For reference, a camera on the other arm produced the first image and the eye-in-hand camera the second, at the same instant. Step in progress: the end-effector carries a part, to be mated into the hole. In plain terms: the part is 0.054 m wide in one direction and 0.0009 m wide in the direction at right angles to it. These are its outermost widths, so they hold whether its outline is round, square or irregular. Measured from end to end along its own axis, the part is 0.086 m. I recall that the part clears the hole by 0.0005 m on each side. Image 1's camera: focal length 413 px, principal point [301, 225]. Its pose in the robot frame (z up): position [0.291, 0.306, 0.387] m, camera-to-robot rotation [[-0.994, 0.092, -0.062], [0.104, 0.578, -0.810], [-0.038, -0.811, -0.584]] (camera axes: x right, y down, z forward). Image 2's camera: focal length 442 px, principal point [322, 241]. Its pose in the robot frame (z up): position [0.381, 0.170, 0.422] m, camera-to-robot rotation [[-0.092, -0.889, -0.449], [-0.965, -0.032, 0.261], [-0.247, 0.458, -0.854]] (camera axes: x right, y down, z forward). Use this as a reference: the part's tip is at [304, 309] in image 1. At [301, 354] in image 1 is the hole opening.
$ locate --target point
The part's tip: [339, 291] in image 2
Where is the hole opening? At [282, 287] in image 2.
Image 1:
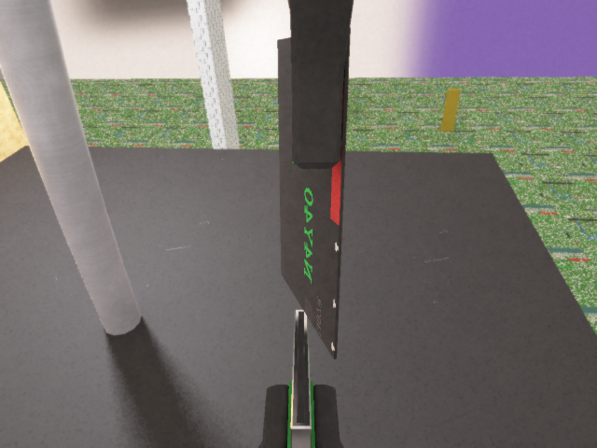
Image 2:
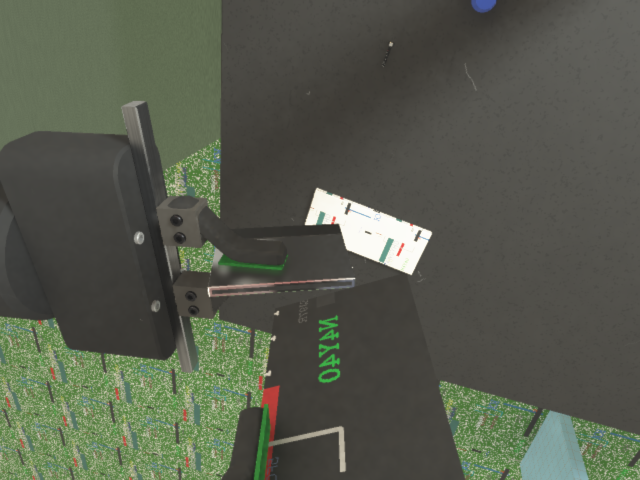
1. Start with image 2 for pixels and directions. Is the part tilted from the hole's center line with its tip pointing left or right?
right
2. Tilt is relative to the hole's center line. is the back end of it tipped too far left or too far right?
left
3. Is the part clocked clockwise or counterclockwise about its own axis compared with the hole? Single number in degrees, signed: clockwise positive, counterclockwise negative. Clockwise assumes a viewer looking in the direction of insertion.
-19
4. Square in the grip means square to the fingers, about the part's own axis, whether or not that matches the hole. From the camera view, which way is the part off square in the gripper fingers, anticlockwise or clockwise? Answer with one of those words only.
anticlockwise
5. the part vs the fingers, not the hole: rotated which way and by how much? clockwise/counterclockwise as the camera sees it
counterclockwise, 19°
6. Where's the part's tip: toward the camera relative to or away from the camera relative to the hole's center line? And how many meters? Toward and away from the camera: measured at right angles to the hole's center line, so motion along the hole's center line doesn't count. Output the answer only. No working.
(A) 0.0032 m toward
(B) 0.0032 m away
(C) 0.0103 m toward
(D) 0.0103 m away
B
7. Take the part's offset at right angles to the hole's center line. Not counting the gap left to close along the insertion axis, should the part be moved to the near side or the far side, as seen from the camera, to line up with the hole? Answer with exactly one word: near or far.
near
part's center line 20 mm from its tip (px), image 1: [304, 257]
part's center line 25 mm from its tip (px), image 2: [341, 335]
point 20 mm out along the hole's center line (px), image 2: [284, 321]
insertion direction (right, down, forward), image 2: [-0.11, -0.50, 0.86]
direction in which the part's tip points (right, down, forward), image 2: [0.00, -0.51, 0.86]
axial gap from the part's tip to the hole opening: 0.0034 m
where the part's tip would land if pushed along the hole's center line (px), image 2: [338, 286]
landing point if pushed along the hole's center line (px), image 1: [304, 318]
